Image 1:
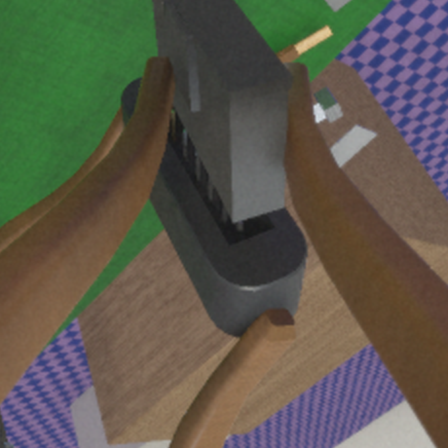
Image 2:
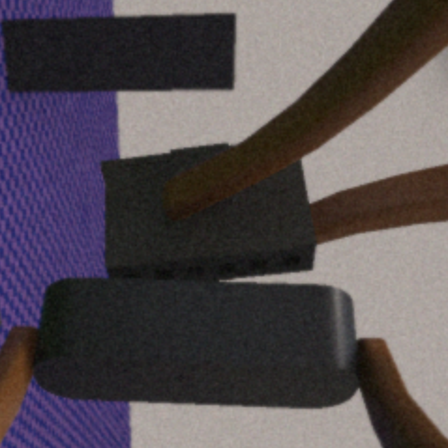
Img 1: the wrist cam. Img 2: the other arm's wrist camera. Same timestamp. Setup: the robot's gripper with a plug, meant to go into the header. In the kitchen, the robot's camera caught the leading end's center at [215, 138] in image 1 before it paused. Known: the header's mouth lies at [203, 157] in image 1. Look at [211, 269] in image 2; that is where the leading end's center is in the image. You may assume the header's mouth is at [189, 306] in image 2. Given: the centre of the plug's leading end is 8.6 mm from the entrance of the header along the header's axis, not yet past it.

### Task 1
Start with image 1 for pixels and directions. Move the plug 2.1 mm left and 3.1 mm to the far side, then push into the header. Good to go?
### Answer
No. Swing the plug's rear end 3 deg right and 5 deg to the near side, pivoting on its leading end. Turn it 5 deg counterclockwise, as seen from its rear end. Then make that move, and guide it straight in.
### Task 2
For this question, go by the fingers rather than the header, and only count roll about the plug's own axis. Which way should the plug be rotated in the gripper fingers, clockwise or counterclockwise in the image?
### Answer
Clockwise
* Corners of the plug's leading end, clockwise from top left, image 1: [160, 81], [201, 71], [284, 208], [233, 224]
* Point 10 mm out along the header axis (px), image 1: [203, 119]
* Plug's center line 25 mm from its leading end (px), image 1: [209, 17]
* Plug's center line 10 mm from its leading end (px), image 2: [207, 227]
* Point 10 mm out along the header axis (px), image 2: [191, 261]
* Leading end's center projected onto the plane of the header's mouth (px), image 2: [210, 308]
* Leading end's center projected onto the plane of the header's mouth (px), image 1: [215, 170]
